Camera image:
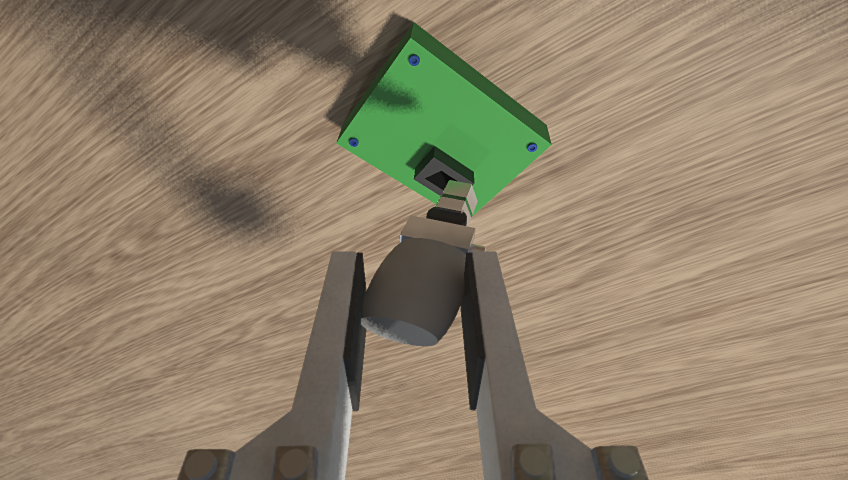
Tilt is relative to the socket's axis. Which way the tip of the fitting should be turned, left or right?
It should be turned to the left.
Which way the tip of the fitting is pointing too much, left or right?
It points too much to the right.
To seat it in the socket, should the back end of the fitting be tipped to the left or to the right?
right
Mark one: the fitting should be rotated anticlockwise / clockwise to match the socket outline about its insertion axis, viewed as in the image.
clockwise
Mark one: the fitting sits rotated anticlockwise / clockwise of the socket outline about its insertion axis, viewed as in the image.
anticlockwise
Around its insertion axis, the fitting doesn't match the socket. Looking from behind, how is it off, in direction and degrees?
Counter-clockwise by 36°
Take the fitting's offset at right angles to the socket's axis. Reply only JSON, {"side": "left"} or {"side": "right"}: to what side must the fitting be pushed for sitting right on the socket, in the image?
{"side": "left"}
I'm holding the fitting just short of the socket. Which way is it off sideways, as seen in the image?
Right.
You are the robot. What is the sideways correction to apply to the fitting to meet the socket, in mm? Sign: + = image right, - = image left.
-6.1 mm
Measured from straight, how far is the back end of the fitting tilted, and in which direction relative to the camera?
3°, toward the camera
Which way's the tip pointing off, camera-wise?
Away from the camera.
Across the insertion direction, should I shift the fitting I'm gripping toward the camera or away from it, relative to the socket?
I should shift it away from the camera.
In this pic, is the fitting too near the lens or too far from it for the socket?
Too near
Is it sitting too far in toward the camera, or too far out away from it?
Too far in toward the camera
